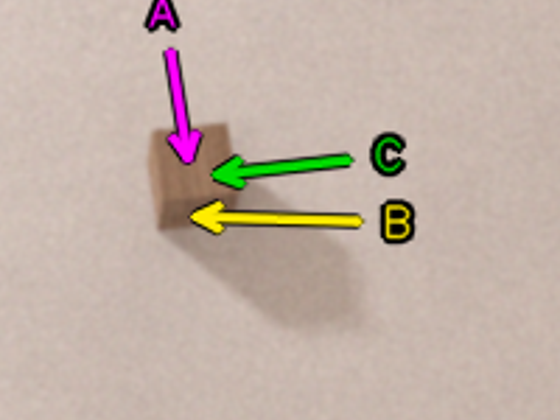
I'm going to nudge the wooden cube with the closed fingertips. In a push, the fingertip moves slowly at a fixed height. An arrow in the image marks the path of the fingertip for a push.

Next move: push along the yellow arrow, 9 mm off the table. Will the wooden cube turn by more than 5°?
Yes

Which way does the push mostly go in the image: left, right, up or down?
left

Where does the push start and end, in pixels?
From (357, 221) to (196, 216)
